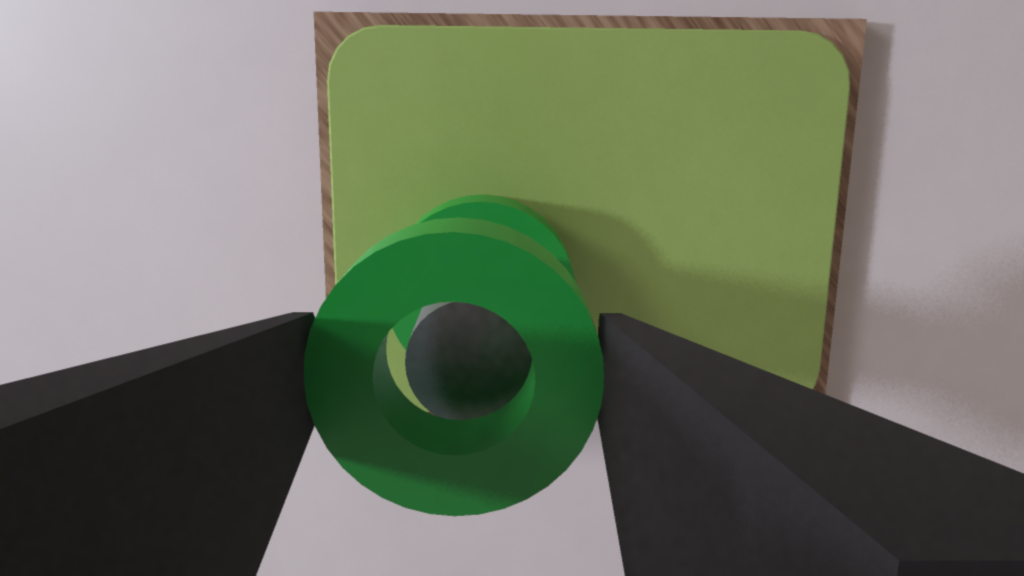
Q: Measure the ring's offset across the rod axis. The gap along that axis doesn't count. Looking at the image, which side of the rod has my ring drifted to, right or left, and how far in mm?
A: Left, 2.1 mm
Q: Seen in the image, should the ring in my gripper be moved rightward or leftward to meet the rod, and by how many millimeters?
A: Rightward, 2.1 mm
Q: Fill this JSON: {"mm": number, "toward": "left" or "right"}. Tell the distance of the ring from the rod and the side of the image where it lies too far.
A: {"mm": 2.1, "toward": "left"}
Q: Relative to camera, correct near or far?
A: Far
